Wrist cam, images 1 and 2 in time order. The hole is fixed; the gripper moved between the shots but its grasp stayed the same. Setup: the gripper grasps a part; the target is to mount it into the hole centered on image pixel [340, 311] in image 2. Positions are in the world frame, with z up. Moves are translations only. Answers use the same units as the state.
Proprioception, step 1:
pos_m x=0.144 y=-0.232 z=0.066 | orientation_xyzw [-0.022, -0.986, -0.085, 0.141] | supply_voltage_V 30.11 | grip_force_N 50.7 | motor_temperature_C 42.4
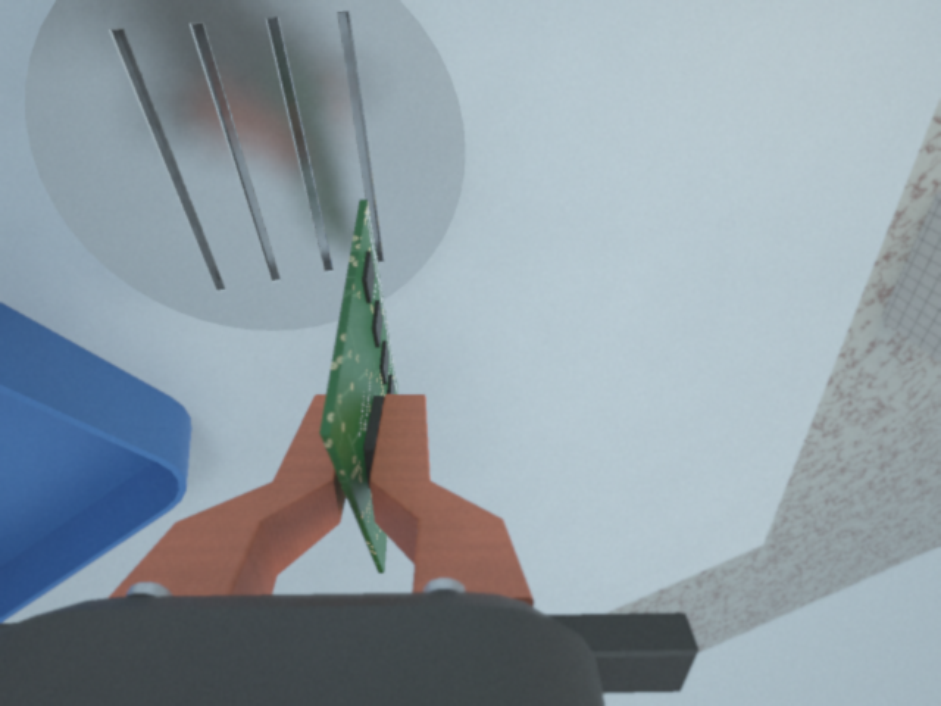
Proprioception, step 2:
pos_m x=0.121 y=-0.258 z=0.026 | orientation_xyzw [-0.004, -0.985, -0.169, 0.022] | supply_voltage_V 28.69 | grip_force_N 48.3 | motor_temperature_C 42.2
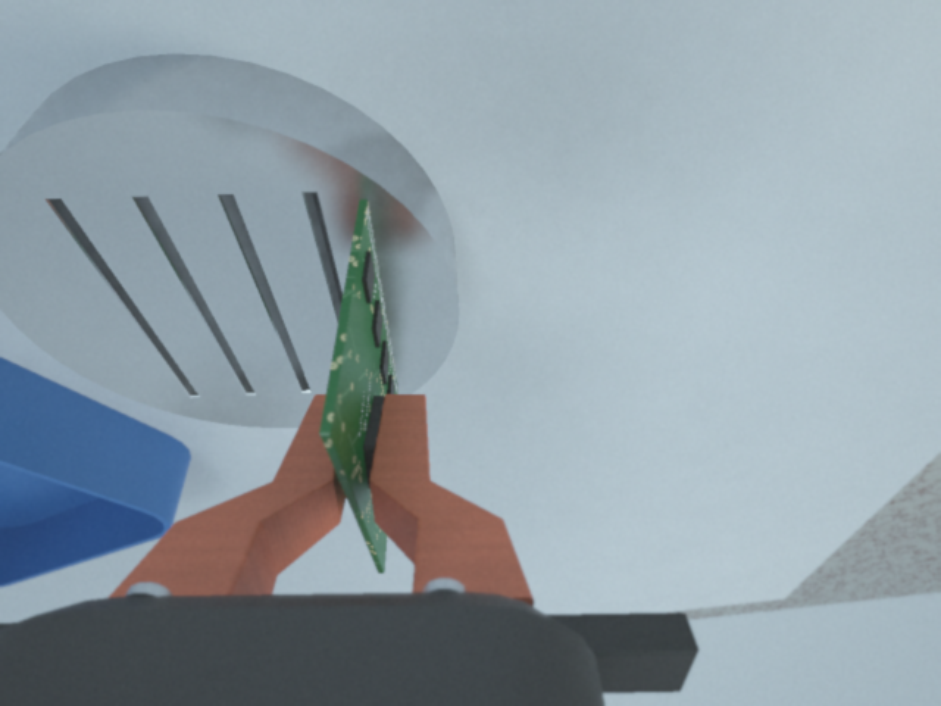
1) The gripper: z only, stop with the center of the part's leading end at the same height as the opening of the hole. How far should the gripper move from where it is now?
x=0.000 y=0.000 z=0.000
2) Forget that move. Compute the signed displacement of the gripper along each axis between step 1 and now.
x=-0.023 y=-0.026 z=-0.040
